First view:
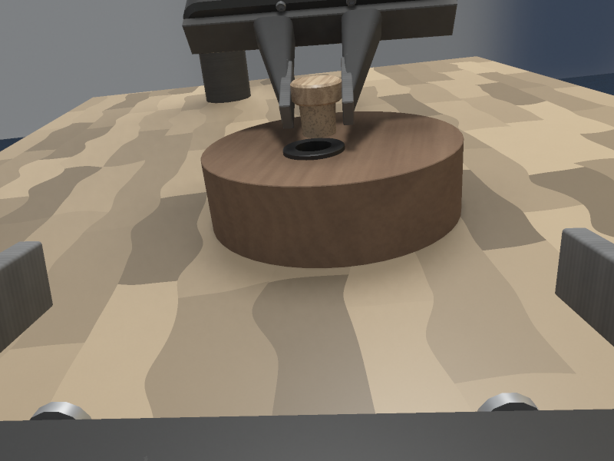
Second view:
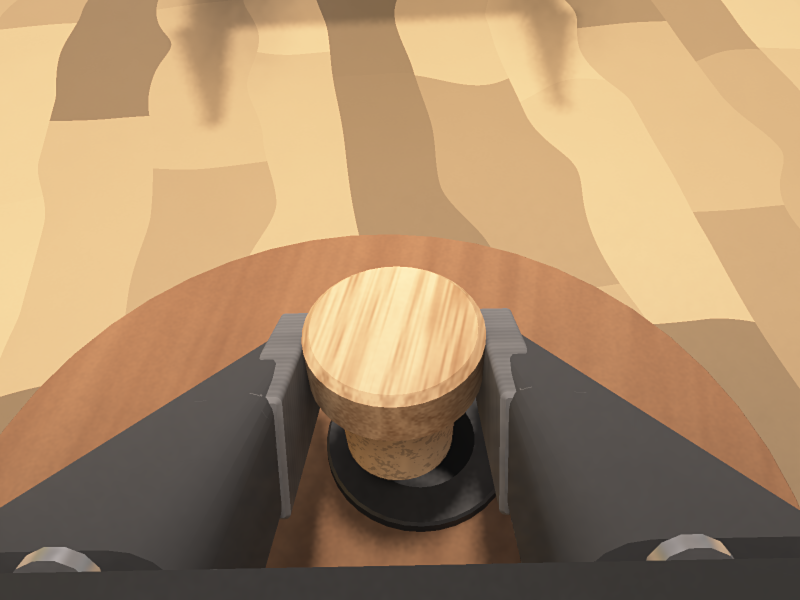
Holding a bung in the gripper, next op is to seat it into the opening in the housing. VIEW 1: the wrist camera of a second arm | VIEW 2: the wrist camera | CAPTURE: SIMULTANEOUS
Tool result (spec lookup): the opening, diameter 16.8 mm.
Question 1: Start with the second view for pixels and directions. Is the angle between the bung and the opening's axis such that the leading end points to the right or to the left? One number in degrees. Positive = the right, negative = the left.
1

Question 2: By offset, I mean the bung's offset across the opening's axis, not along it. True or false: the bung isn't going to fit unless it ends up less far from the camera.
False

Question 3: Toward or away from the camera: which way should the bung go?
Away from the camera

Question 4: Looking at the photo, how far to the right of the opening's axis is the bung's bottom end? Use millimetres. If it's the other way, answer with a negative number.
-2.9

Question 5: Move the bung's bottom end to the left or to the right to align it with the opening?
Right

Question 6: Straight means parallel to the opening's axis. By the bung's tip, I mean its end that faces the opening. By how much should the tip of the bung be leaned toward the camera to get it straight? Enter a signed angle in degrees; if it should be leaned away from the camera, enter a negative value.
-2°

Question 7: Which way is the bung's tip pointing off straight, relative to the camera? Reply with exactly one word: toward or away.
toward

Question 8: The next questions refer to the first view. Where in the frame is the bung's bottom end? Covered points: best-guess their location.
(319, 132)

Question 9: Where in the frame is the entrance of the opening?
(313, 146)

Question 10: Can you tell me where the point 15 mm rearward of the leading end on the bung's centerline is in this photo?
(317, 99)

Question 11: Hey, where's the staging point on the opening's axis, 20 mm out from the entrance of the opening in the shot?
(309, 101)

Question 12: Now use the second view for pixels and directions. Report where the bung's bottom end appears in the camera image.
(399, 432)

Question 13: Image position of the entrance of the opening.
(419, 436)

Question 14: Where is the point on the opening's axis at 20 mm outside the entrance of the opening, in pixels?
(420, 358)

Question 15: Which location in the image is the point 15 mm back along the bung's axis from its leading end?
(395, 369)

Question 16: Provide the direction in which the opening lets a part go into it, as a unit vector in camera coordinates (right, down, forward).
[0.01, 0.66, 0.75]

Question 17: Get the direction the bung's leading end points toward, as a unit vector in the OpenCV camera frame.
[0.03, 0.68, 0.73]

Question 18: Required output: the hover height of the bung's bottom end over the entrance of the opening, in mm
5.2 mm

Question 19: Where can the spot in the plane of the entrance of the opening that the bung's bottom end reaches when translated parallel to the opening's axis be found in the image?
(400, 450)

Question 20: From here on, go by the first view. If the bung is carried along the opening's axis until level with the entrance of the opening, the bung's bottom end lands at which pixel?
(320, 144)

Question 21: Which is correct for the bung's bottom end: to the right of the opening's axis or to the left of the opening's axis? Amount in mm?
Right, 3.1 mm
